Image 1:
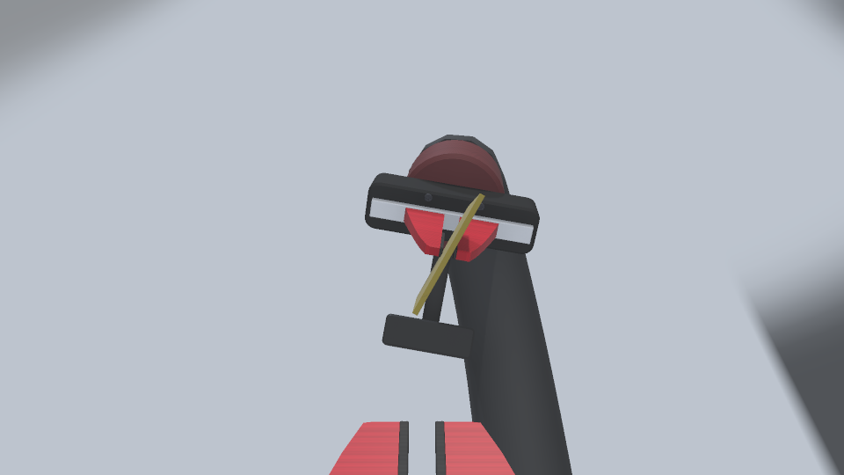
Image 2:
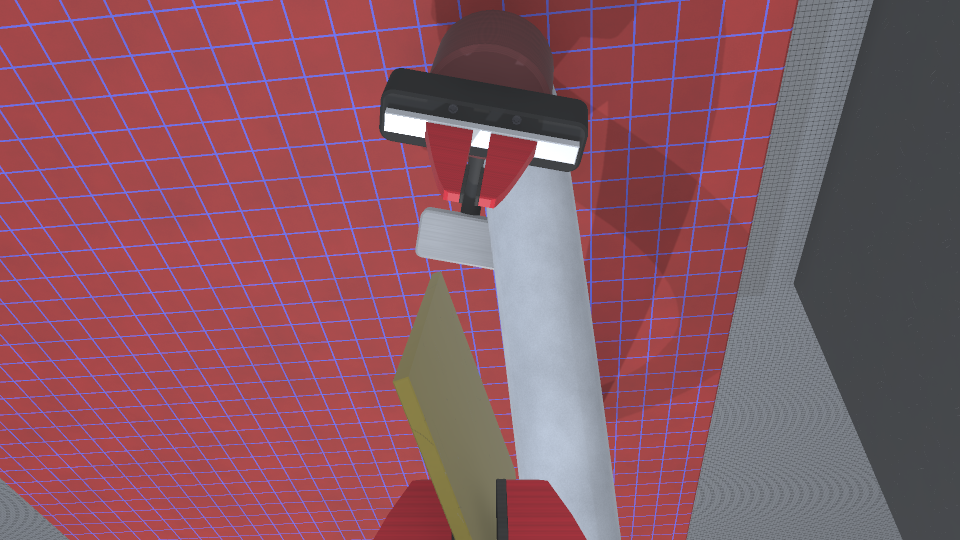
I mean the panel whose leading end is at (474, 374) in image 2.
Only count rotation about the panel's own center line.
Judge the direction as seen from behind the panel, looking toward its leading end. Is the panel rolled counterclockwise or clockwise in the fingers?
Counterclockwise
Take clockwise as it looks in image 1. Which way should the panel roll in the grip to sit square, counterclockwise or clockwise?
Counterclockwise
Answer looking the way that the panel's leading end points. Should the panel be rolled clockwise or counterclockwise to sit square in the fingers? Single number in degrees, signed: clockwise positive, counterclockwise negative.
20
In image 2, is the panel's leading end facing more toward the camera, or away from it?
Away
